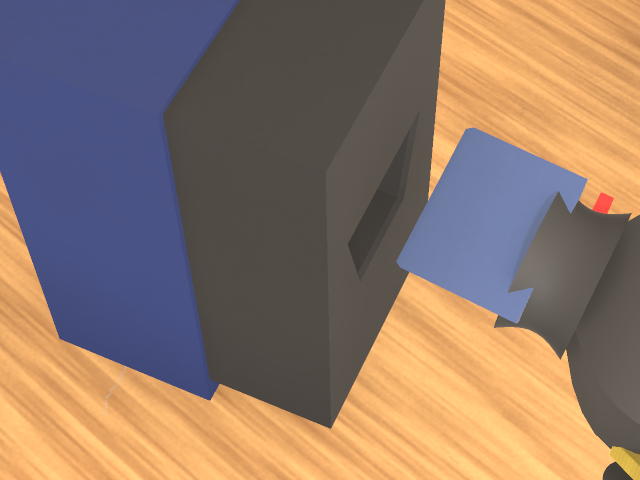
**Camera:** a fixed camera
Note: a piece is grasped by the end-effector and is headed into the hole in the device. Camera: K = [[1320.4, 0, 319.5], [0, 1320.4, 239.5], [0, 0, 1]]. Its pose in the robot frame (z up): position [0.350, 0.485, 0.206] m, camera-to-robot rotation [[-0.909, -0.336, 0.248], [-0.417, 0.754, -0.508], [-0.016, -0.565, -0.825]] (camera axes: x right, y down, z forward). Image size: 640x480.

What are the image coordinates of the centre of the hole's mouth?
x=383, y=208
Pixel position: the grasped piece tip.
x=431, y=208
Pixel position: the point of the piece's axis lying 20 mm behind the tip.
x=552, y=265
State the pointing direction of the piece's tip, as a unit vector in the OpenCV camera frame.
[-0.88, -0.43, 0.20]
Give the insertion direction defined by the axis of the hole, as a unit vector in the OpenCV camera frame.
[-0.91, -0.34, 0.25]
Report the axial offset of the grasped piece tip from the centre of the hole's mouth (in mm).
6.7
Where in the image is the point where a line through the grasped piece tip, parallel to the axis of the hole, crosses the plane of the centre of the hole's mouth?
x=390, y=194
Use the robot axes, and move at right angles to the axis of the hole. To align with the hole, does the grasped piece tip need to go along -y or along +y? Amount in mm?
2.8 mm +y
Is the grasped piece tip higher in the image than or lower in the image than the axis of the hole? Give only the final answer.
Higher
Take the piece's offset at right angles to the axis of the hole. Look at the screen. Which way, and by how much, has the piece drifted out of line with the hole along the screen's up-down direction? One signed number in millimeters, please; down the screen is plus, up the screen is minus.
-2.3 mm
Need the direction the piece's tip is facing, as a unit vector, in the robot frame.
[0.99, -0.06, 0.09]
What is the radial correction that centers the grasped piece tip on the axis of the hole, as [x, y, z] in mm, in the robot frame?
[0.0, 2.8, -0.1]
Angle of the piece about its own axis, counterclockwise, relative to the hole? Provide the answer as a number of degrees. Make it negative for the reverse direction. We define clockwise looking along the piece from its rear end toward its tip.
18
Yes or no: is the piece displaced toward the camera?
No
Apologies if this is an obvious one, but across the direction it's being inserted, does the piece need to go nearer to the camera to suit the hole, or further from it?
nearer
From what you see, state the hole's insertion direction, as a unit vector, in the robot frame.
[1.00, 0.00, 0.00]
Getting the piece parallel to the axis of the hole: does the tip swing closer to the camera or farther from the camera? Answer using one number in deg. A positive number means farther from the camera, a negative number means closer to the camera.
3
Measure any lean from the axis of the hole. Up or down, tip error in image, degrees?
Up 6°
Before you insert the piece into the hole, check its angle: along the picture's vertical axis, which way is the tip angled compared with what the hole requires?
Up
